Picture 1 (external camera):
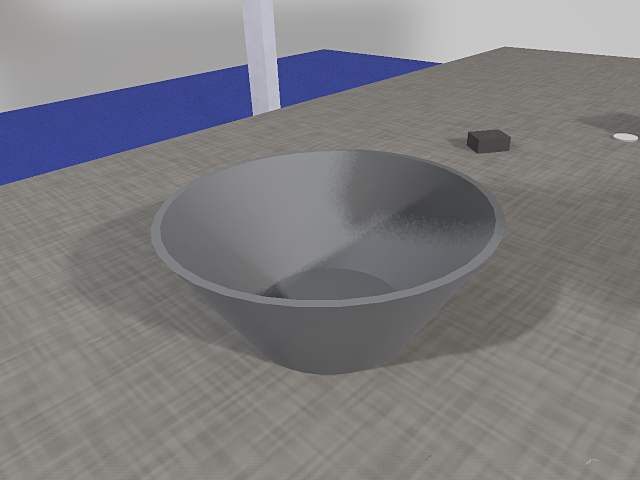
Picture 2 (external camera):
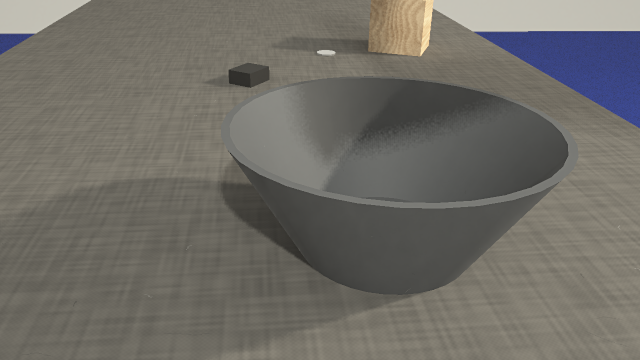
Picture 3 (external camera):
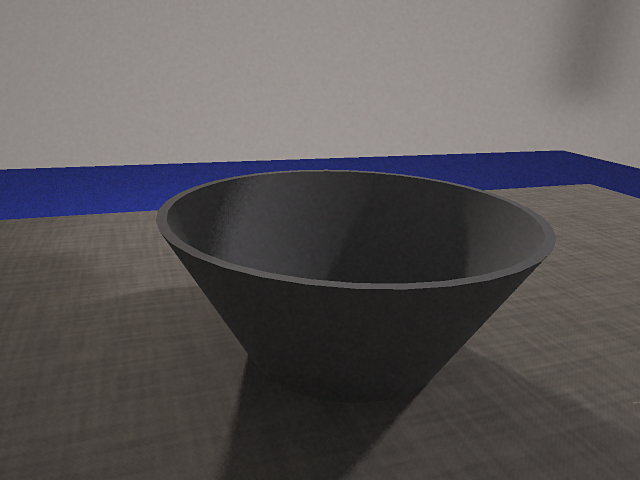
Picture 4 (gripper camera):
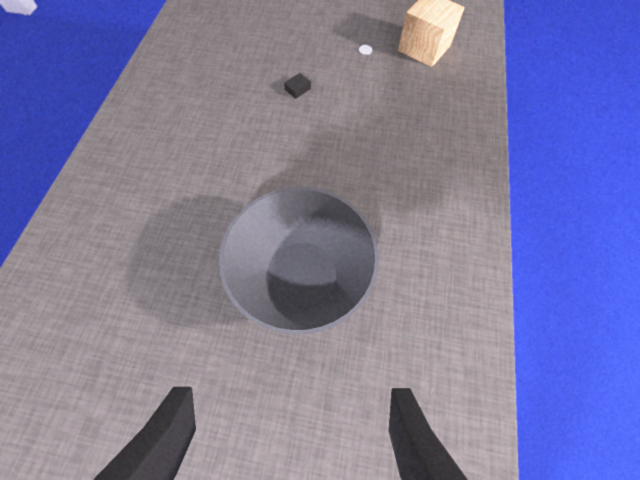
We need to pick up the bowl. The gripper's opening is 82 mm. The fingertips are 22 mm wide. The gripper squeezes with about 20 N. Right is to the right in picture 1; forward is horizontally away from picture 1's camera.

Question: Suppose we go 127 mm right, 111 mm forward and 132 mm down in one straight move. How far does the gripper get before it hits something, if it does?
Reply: All the way
